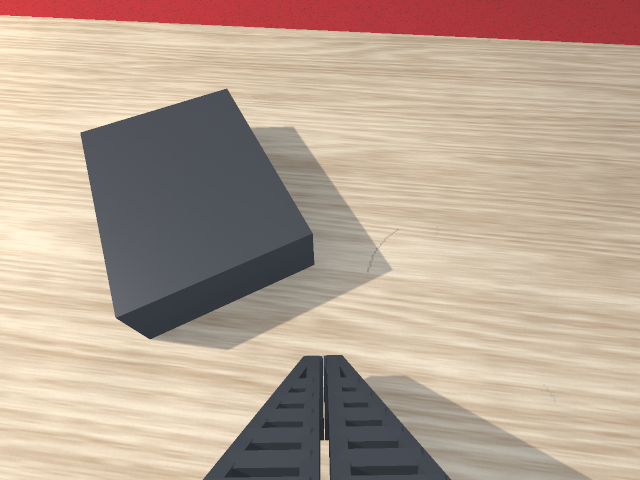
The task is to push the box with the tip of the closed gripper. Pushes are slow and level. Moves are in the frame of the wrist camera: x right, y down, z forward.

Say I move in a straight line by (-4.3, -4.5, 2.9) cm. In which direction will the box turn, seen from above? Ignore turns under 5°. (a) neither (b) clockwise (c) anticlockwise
a

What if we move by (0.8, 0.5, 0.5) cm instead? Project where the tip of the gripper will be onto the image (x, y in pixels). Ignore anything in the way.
(349, 376)
